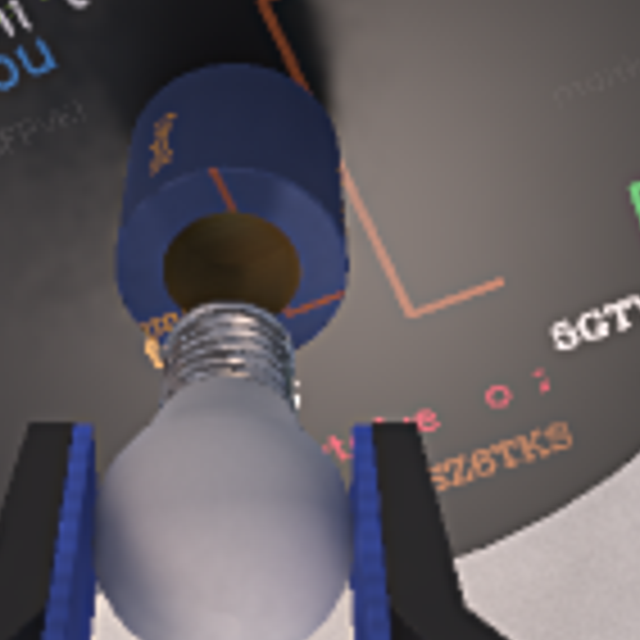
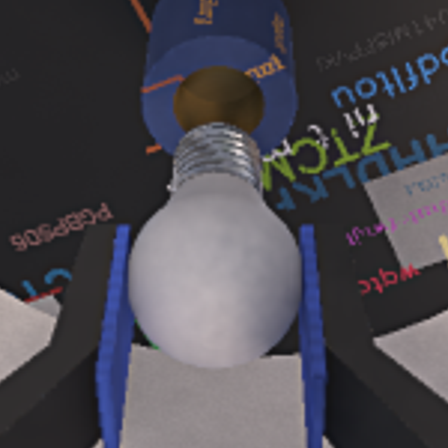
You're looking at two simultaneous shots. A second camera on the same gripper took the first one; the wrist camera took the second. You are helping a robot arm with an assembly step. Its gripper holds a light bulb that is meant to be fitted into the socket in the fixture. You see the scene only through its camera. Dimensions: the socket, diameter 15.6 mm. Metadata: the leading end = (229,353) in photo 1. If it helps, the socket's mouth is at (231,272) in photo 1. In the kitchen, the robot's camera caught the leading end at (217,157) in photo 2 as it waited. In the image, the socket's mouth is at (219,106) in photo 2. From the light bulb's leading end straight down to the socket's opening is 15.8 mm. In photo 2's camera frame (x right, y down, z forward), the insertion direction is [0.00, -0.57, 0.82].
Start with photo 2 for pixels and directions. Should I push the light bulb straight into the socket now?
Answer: Yes. It's lined up and straight, so slide it straight in.
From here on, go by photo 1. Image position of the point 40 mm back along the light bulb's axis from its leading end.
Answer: (220,618)
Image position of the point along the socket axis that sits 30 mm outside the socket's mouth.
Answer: (227,434)
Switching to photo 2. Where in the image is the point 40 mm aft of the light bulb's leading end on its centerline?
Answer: (214,333)
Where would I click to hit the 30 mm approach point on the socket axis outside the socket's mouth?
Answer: (216,212)
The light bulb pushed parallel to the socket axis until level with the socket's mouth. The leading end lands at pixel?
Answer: (218,105)
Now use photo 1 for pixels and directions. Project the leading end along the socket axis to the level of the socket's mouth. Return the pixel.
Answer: (232,273)
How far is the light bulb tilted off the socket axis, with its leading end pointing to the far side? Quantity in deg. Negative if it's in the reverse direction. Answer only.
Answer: 0
